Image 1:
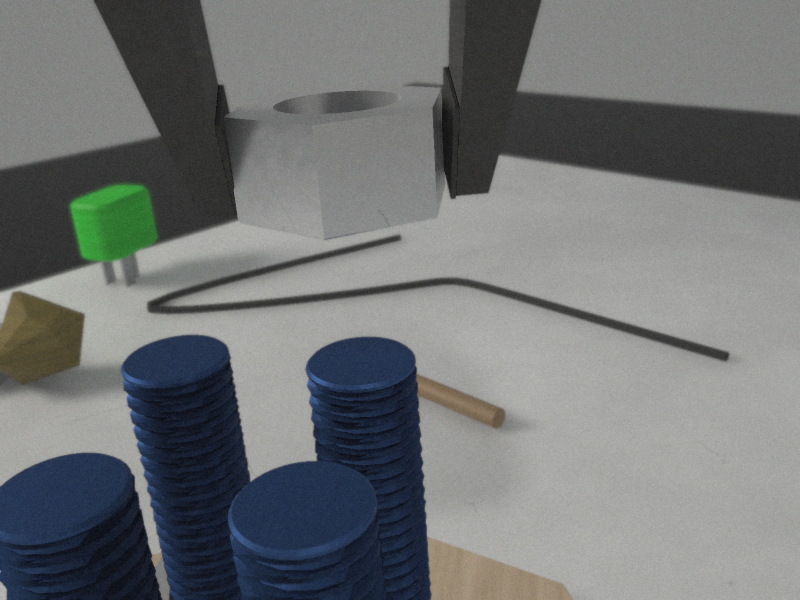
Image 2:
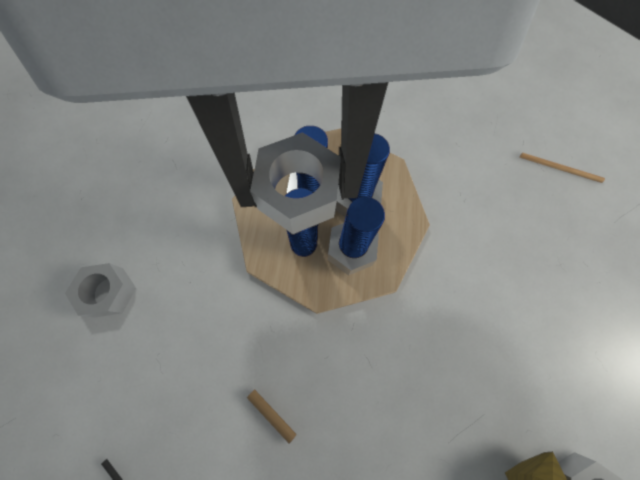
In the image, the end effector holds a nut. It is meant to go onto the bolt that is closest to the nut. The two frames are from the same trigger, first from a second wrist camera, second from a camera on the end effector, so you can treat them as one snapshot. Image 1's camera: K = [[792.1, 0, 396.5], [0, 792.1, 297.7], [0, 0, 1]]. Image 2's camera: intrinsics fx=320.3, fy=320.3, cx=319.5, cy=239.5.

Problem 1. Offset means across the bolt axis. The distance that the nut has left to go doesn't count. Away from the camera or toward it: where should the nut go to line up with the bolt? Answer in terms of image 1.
Toward it

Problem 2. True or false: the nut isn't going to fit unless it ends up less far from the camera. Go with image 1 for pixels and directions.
True
